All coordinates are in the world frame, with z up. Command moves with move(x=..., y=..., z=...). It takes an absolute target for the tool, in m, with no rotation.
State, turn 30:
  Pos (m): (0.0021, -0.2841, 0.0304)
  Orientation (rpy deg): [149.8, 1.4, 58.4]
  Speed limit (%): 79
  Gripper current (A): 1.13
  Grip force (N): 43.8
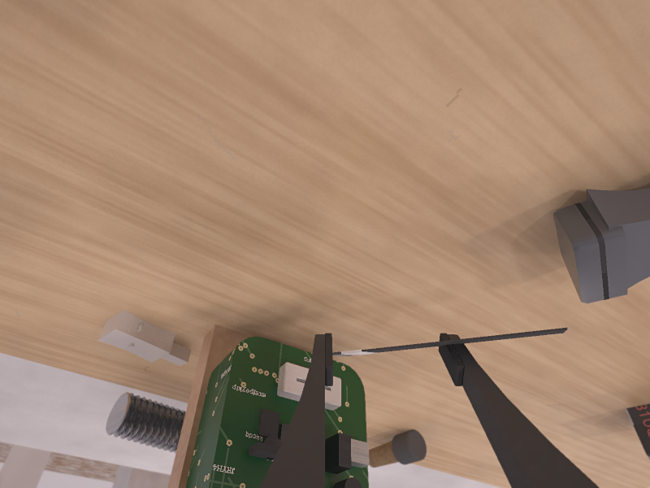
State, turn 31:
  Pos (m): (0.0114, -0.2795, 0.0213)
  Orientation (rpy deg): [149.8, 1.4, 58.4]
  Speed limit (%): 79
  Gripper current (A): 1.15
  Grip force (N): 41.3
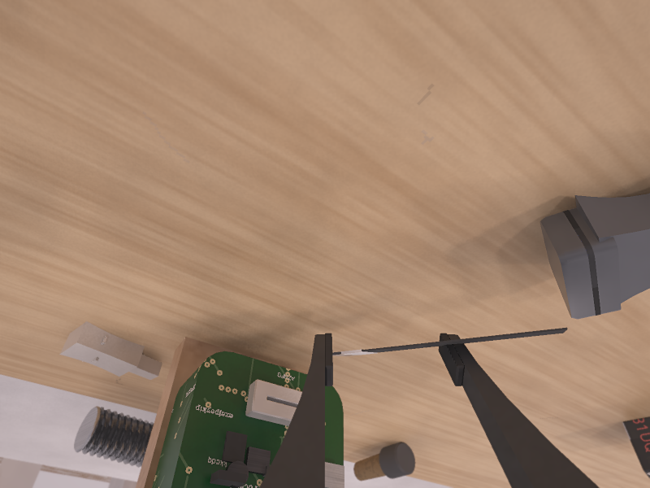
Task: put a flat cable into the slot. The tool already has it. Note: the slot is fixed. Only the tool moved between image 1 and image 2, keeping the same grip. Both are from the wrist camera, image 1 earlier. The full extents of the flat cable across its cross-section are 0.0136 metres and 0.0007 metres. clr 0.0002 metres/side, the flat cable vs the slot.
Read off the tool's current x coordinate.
0.0114
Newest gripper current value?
1.15 A
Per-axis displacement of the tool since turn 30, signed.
(0.0093, 0.0046, -0.0091)
